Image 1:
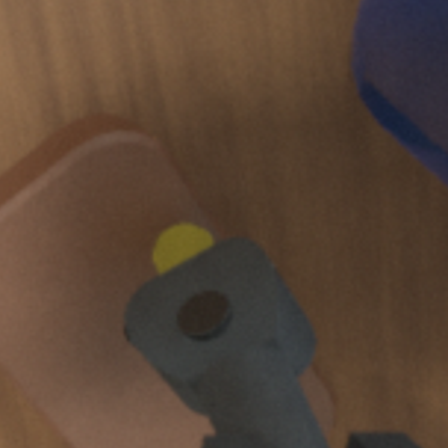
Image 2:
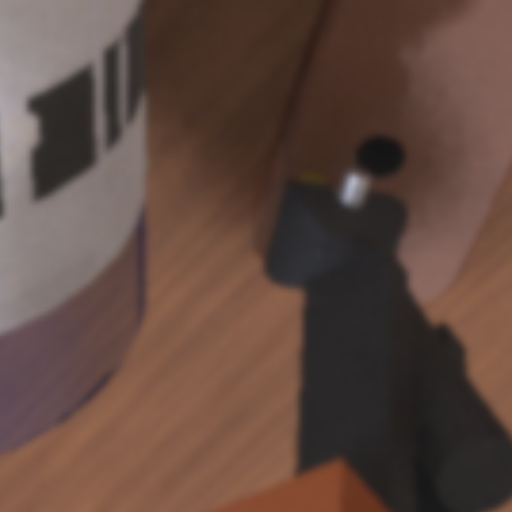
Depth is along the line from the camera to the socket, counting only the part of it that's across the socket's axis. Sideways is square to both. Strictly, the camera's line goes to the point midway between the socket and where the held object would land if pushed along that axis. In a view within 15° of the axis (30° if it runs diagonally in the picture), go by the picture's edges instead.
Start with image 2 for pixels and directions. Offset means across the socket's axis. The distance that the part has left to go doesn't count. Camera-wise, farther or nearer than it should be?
Farther
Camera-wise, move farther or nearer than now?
Nearer
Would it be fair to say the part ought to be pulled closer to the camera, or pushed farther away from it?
pulled
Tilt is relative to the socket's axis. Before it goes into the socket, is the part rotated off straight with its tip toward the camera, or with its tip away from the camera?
It's rotated with its tip away from the camera.
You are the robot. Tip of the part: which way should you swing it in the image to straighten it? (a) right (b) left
a
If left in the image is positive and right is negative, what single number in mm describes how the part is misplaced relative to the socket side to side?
+9.3 mm
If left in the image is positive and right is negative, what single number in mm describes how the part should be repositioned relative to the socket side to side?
-9.3 mm
